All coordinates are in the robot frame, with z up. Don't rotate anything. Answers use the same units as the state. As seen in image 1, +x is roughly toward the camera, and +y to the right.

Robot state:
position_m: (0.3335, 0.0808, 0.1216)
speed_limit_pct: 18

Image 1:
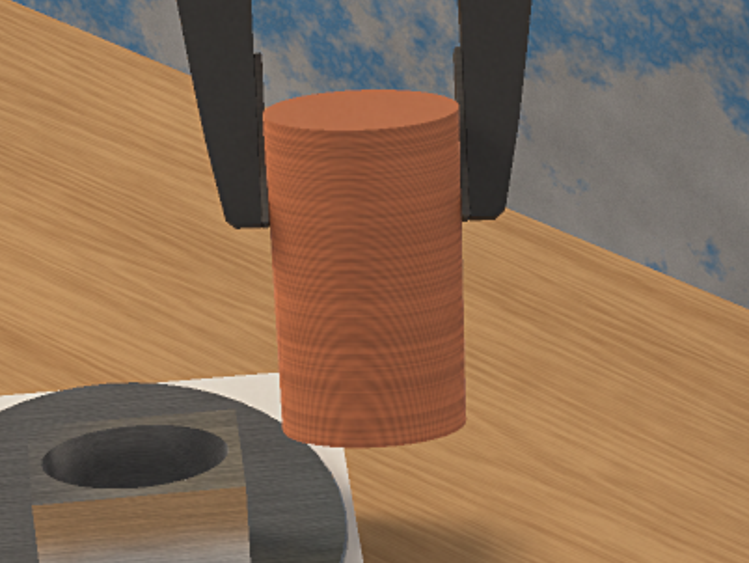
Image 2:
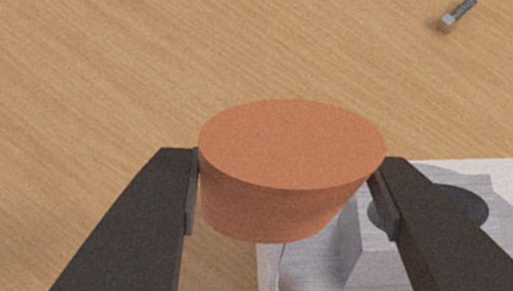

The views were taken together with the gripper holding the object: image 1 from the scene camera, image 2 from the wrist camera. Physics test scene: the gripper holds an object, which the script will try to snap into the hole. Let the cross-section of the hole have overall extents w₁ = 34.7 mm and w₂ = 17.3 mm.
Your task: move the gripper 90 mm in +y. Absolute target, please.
(0.3335, 0.1708, 0.1216)
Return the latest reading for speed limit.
18%
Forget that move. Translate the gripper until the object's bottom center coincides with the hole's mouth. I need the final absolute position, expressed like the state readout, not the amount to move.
(0.3421, 0.0368, 0.1188)
